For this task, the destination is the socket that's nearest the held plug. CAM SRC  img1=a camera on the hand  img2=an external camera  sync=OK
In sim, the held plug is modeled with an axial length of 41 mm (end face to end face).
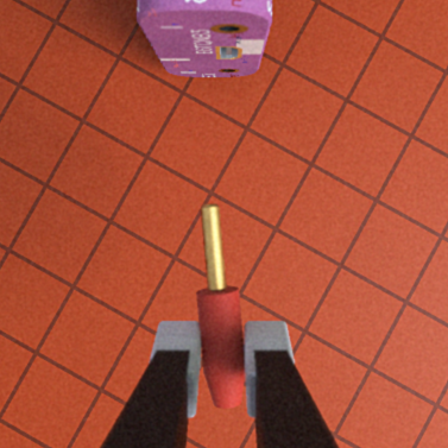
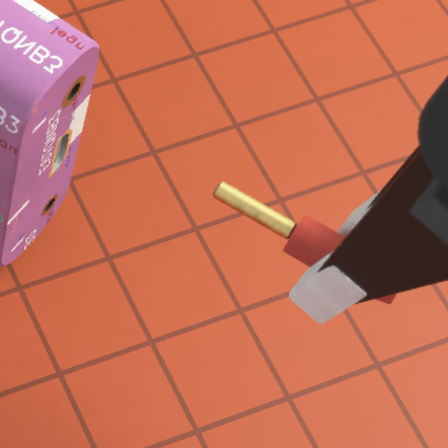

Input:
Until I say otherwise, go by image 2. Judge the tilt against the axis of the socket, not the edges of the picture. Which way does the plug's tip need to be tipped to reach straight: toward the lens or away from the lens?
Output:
Away from the lens, by 3°.
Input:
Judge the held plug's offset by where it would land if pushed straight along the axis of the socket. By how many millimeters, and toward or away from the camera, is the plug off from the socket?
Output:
7.7 mm toward the camera.
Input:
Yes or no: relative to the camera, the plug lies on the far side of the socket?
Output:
No
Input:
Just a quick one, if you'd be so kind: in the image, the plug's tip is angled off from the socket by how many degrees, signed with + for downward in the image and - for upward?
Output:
+4°
